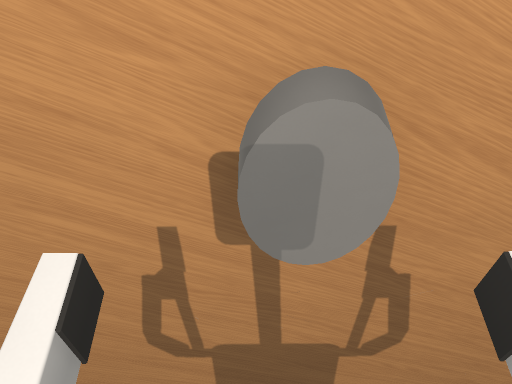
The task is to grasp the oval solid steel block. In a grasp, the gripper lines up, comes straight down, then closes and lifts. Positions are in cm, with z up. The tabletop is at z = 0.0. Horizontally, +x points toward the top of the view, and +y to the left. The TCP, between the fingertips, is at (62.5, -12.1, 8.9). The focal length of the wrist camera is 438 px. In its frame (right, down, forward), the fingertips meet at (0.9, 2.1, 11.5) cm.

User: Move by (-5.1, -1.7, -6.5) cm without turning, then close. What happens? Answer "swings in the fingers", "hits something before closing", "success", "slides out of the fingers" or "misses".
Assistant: misses

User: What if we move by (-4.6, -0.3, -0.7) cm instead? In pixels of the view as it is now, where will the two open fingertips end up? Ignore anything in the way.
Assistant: (144, 324) and (436, 322)
